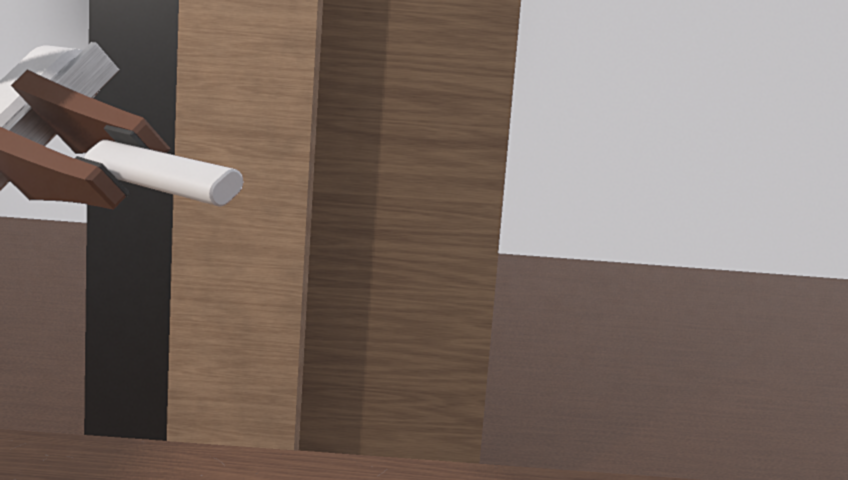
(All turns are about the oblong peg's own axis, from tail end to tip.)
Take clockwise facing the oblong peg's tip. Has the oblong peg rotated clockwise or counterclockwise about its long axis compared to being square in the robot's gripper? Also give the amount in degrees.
Clockwise, 8°
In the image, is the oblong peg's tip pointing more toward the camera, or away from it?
Toward
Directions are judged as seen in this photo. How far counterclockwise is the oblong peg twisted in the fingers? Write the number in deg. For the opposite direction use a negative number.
-8
